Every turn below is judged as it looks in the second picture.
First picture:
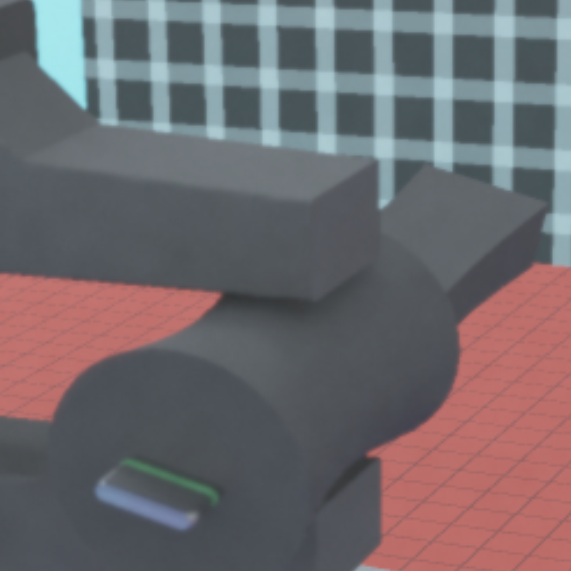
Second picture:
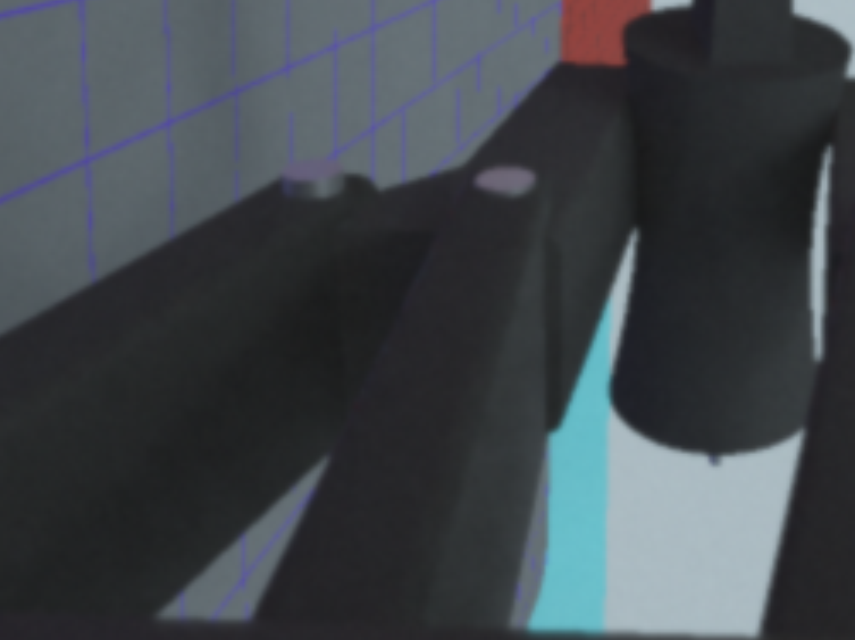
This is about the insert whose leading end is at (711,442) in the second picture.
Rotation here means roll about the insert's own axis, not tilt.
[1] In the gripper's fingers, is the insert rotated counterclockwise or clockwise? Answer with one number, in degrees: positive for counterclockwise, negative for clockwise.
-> 14
